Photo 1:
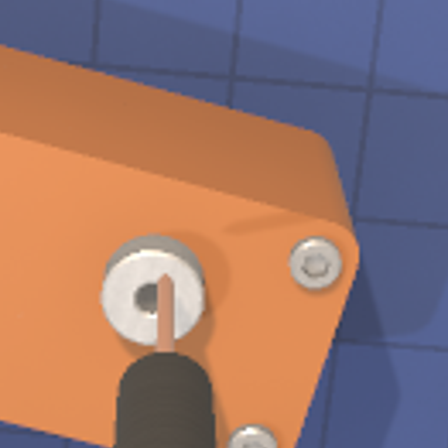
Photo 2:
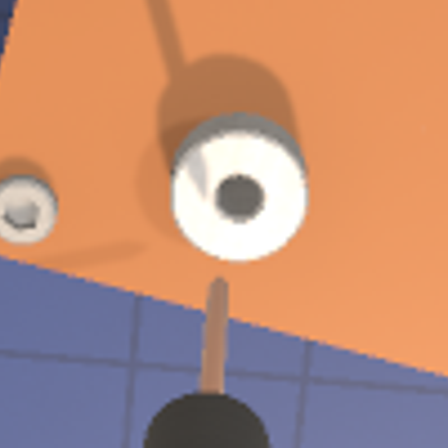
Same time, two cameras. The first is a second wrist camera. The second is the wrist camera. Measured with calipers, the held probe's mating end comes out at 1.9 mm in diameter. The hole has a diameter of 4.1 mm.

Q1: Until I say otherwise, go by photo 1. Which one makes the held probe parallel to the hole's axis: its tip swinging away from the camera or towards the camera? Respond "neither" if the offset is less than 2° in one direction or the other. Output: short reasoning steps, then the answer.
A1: If it were straight, the held probe would be seen about 23° from end-on
It's seen about 22° from end-on
Its rear end leans 23 - 22 = 1° towards the camera, so its tip points away from the camera
Final answer: neither
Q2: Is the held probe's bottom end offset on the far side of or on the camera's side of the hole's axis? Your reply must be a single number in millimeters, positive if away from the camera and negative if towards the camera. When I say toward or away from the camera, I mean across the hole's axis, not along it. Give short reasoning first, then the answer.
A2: Photo 1: tip at (165, 274), hole at (152, 300)
Photo 2: tip at (219, 276), hole at (239, 198)
Let g be the gap along the axis, d the offset away from photo 1's camera, and s the offset to the right in photo 1
s ≈ 1.4 mm
In photo 1 it looks -3.2 mm out along the axis: 0.41 g + 0.91 d - 0.01 s = -3.2
In photo 2 it looks 7.0 mm out along the axis: 0.34 g - 0.94 d - 0.06 s = 7.0
Solving: g = 5.0 mm, d = -5.7 mm
Final answer: -5.7
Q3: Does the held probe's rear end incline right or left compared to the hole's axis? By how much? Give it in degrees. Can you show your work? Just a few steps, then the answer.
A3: Tip at (165, 274)
30 mm back along its center line: (165, 386)
If it were straight, that would be at (159, 392)
The difference has a component of 5.4 px right
At about 10.04 px/mm, that's 5.4 / 10.04 = 0.5 mm
Its rear end leans asin(0.5 / 30) = 1° that way, so its tip points left
Final answer: 1° right
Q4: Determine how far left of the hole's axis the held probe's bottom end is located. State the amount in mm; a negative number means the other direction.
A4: -1.4
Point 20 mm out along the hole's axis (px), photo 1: (147, 374)
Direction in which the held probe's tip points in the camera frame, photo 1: [-0.03, -0.29, 0.96]
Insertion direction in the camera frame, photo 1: [-0.01, -0.31, 0.95]
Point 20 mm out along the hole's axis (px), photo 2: (238, 281)
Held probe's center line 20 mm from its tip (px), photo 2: (212, 375)
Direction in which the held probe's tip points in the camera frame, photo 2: [0.03, -0.35, 0.94]
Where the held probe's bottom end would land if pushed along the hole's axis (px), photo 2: (220, 255)
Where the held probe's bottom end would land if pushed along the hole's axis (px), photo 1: (166, 257)
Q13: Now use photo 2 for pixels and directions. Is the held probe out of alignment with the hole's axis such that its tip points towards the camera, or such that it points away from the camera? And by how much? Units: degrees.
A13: 1° towards
